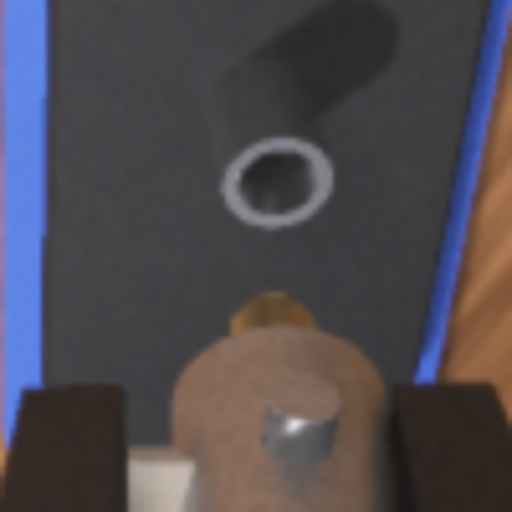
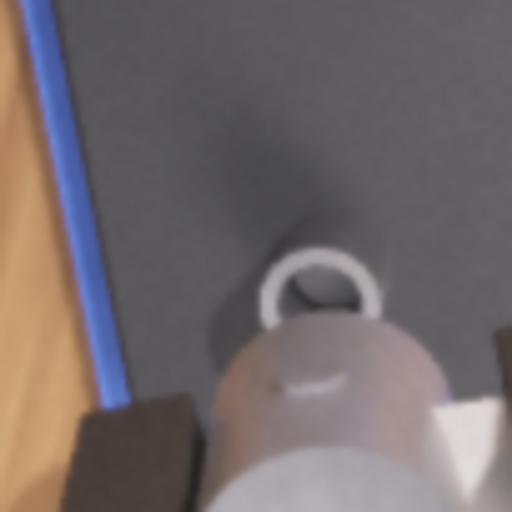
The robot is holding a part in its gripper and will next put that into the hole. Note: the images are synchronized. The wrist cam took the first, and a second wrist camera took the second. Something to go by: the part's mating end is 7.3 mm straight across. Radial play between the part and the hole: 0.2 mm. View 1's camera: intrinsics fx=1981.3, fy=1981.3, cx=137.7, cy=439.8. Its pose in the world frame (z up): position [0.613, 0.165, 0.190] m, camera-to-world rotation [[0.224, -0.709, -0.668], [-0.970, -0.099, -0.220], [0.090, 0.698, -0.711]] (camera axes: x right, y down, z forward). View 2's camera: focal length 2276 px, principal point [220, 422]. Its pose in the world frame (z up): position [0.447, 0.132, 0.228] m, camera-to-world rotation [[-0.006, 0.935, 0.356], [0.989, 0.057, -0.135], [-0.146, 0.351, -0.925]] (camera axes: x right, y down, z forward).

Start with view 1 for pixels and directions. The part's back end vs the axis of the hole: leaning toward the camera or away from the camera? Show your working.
Tip at [271, 314]
20 mm back along its center line: [283, 473]
If it were straight, that would be at [305, 476]
The difference has a component of 6.9 px toward the camera
At about 8.56 px/mm, that's 6.9 / 8.56 = 0.8 mm
Its back end leans asin(0.8 / 20) = 2° that way, so its tip points away from the camera
Answer: Toward
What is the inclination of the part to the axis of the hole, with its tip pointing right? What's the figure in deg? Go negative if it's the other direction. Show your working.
Tip at [271, 314]
20 mm back along its center line: [283, 473]
If it were straight, that would be at [305, 476]
The difference has a component of 21.4 px left
At about 12.44 px/mm, that's 21.4 / 12.44 = 1.7 mm
Its back end leans asin(1.7 / 20) = 5° that way, so its tip points right
Answer: 5
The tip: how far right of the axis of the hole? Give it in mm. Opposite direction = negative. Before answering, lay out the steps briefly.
Tip at [271, 314], hole at [278, 183]
Gap along the axis ≈ 18.7 mm
Pushed straight in, it lands at [244, 185]
Its miss has a component of 33.2 px left
Scale that way ≈ 10.62 px/mm
Offset = 33.2 / 10.62 = 3.1 mm
Answer: -3.1
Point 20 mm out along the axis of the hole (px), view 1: [310, 321]
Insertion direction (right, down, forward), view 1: [-0.09, -0.70, 0.71]
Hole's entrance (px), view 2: [319, 306]
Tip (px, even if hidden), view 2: [334, 370]
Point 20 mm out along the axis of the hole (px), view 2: [292, 383]
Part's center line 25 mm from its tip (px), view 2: [332, 491]
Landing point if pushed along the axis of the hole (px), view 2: [355, 299]
